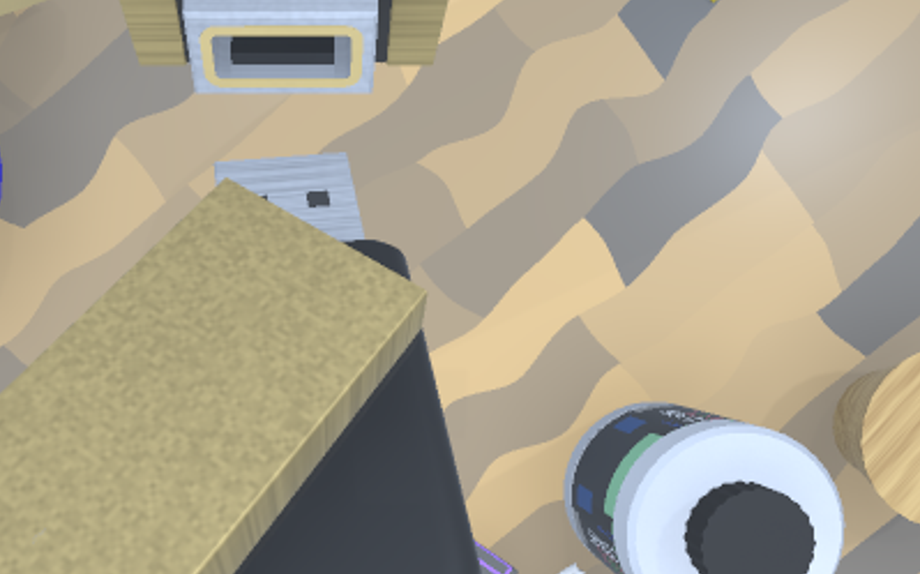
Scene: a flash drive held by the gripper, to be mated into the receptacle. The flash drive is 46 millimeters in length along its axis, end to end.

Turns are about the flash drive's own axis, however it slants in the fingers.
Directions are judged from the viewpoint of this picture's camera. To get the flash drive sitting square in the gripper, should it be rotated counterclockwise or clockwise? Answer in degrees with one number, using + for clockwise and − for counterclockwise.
-3

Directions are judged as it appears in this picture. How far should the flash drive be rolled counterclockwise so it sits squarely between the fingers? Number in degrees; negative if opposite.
3

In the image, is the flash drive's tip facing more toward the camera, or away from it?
Away

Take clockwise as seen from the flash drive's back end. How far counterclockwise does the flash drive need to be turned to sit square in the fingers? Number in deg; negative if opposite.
3
